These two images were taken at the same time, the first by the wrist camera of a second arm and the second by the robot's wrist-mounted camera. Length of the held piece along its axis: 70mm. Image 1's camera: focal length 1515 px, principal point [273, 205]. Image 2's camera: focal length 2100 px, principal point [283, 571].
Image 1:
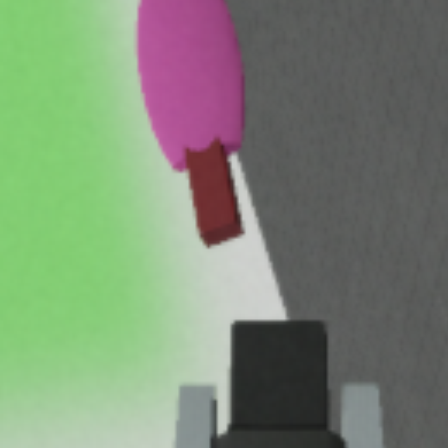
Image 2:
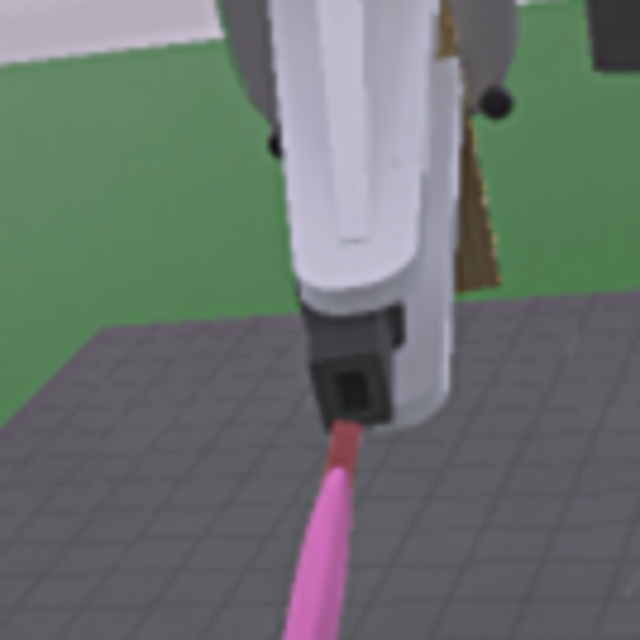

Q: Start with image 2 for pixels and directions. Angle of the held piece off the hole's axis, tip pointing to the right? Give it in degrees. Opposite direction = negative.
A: +5

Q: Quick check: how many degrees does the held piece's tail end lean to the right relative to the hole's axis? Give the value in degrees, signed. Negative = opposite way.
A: -5

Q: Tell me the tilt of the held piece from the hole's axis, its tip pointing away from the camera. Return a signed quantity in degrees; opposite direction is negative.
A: +9

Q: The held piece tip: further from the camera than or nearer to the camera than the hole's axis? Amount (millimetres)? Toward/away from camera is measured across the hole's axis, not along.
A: nearer, 6 mm

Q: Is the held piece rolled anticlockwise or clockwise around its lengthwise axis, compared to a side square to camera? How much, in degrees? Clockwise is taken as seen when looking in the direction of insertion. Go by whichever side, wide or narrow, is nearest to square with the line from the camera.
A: Hard to tell from this view: probably between 6 degrees clockwise and 25 degrees anticlockwise. A closer look or another angle would help.
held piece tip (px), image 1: [221, 234]
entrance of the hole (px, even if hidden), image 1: [278, 345]
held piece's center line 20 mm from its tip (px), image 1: [197, 108]
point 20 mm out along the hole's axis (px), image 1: [278, 207]
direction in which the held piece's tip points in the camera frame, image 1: [0.16, 0.73, -0.67]
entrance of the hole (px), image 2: [351, 393]
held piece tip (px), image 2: [345, 442]
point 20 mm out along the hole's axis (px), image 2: [352, 517]
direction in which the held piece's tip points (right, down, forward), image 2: [0.11, -0.54, 0.84]
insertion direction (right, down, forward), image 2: [0.02, -0.66, 0.75]
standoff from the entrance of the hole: 16 mm
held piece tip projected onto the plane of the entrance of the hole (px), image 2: [344, 343]
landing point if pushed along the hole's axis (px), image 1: [217, 349]
